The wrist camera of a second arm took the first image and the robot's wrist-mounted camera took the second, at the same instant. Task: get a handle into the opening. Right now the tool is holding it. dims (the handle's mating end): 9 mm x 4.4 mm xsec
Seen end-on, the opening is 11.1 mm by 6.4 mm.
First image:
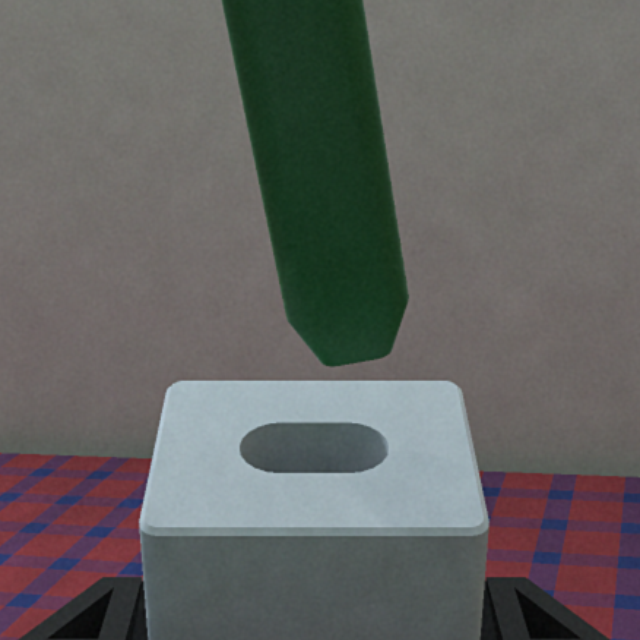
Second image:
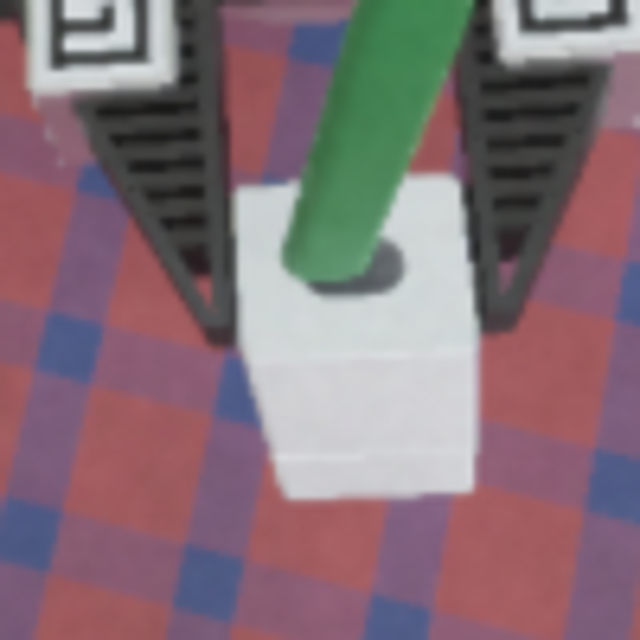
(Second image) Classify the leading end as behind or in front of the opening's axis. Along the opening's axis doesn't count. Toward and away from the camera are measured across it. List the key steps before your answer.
The second image: leading end at [320, 269], opening at [351, 266]
The first image: leading end at [356, 353], opening at [314, 446]
Let g be the gap along the axis, d the offset away from the second image's camera, and s the offset to the right in the second image
s ≈ -3.2 mm
In the second image it looks 0.0 mm out along the axis: 0.33 g + 0.94 d + 0.02 s = 0.0
In the first image it looks 6.8 mm out along the axis: 0.82 g - 0.58 d - 0.03 s = 6.8
Solving: g = 6.6 mm, d = -2.2 mm
So: In front
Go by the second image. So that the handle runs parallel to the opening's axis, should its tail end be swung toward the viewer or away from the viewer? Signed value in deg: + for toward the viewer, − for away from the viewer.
-1
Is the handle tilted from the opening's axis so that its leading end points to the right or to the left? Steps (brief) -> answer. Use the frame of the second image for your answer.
Leading end at [320, 269]
50 mm back along its center line: [392, 65]
If it were straight, that would be at [286, 61]
The difference has a component of 104.6 px to the right
At about 12.47 px/mm, that's 104.6 / 12.47 = 8.4 mm
Its tail end leans asin(8.4 / 50) = 10° that way, so its leading end points to the left
So: Left
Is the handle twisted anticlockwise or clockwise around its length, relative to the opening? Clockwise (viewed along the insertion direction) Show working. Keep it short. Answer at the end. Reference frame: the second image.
Across its leading end, its midline runs from [293, 271] to [346, 268]
Matched to the opening, that would run from [293, 269] to [347, 269]
So it's rolled about 3° anticlockwise
So: Anticlockwise
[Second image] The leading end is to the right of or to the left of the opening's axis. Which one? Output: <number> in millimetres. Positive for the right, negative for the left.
-3.2
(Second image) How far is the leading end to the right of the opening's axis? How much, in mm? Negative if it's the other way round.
-3.2
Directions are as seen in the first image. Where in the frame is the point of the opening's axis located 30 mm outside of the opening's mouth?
[314, 54]
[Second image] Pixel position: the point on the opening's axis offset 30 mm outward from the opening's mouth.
[337, 155]
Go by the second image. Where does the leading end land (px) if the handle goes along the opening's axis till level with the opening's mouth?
[323, 291]
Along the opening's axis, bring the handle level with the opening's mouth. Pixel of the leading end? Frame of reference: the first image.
[354, 428]
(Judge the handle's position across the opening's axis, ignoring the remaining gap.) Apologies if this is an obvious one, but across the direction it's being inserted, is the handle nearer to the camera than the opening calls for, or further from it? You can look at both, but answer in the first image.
further
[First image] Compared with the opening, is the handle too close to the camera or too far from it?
Too far
